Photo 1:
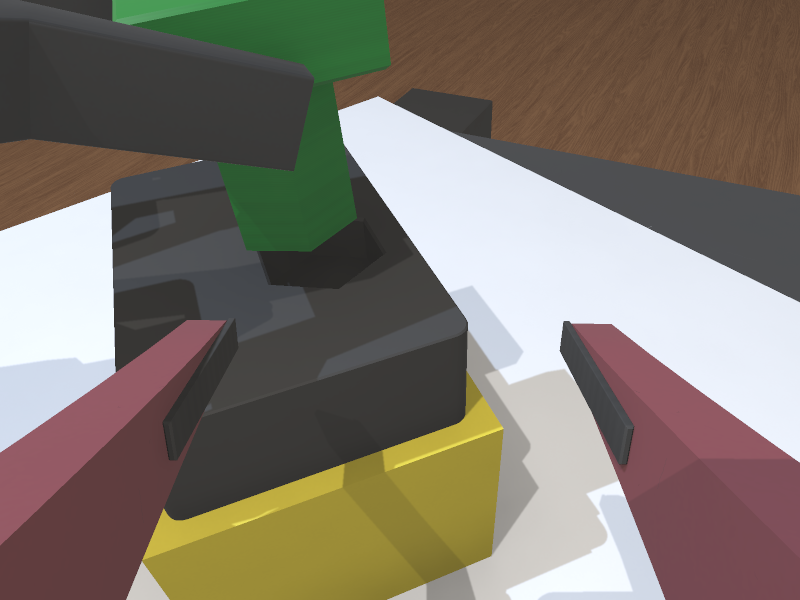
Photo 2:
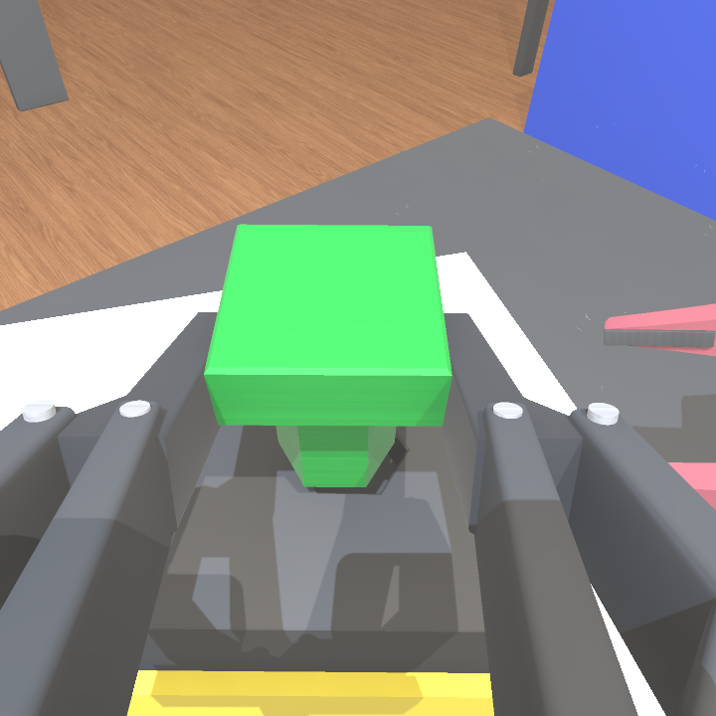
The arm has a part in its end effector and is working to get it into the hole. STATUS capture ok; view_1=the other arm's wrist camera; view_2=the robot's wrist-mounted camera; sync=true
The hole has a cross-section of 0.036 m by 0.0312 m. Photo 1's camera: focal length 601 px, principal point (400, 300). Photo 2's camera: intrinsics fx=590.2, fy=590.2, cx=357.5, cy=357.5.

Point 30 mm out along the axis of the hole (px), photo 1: (301, 149)
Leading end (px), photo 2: (336, 442)
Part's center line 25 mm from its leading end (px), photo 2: (334, 389)
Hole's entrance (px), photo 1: (319, 249)
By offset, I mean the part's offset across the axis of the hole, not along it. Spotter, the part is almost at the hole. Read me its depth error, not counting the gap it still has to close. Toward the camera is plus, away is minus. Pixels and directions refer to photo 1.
-3.4 mm
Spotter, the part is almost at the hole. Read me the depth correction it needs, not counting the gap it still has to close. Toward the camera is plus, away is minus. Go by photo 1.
+3.4 mm
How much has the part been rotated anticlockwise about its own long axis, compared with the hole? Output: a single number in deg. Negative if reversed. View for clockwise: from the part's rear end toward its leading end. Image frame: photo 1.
0
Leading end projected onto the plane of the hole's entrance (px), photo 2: (336, 459)
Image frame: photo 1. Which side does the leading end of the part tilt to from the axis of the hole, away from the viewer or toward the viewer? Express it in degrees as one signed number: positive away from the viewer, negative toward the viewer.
-1
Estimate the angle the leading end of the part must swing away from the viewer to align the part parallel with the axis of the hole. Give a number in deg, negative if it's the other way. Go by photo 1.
+1
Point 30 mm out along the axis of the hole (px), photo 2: (352, 384)
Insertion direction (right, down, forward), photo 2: [-0.03, 0.70, 0.72]
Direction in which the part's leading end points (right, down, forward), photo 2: [-0.01, 0.66, 0.75]
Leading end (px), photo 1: (295, 218)
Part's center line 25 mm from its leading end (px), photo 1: (273, 131)
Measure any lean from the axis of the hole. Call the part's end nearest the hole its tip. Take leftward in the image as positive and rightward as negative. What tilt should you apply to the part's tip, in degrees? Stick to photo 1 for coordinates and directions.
3°
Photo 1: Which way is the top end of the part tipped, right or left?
It's tipped left.
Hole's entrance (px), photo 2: (349, 448)
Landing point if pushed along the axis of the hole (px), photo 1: (300, 245)
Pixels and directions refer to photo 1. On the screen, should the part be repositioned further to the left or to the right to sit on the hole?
It should be repositioned further to the right.
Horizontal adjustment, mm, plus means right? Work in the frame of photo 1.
4.9 mm
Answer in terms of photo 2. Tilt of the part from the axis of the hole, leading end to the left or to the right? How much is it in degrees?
Right, 1°
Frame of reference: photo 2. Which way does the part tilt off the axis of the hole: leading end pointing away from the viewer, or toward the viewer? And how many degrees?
Away, 3°
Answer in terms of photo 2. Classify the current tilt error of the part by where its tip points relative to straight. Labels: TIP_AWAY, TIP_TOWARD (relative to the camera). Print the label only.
TIP_AWAY
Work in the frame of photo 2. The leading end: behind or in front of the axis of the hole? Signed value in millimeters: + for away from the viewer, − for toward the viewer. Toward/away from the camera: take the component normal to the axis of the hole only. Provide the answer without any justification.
-4.3
